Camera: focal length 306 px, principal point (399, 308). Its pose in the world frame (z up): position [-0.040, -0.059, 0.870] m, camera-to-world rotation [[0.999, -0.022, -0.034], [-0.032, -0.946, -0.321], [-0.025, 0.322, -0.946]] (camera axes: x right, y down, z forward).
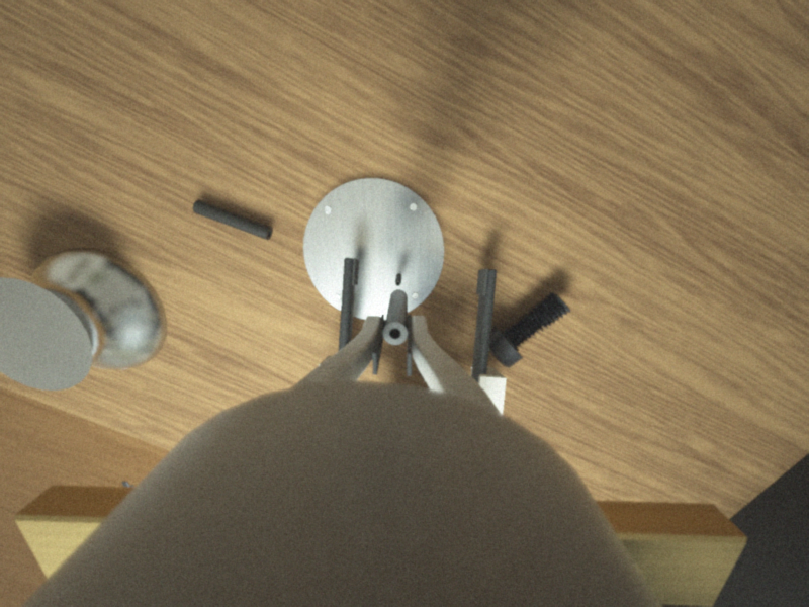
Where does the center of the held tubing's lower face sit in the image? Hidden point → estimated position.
(398, 297)
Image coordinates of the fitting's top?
(398, 283)
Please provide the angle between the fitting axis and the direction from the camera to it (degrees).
14°
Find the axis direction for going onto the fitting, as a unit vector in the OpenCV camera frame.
[0.03, -0.32, 0.95]
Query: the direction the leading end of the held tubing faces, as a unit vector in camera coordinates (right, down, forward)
[0.02, -0.32, 0.95]
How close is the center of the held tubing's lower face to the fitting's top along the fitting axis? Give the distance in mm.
Can't tell exactly from nearly end-on: roughly 19 to 40 mm. A side view would settle it.
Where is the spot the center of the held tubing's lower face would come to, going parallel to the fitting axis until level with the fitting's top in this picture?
(400, 284)
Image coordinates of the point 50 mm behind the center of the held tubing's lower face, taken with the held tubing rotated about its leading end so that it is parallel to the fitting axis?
(395, 332)
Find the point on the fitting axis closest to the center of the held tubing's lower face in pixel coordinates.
(396, 297)
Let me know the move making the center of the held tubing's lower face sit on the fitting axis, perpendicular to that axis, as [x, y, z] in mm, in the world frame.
[-1.3, 0.3, 0.0]
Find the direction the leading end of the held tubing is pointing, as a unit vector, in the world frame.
[0.00, 0.00, -1.00]
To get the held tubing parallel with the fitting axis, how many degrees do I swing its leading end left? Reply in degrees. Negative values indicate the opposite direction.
0
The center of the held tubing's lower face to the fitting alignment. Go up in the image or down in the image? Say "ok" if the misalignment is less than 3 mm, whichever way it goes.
ok
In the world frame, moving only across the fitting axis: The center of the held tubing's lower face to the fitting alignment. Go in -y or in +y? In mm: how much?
+y, 0.3 mm
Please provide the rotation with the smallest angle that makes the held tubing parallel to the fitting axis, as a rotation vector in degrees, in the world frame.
[0, 0, 0]
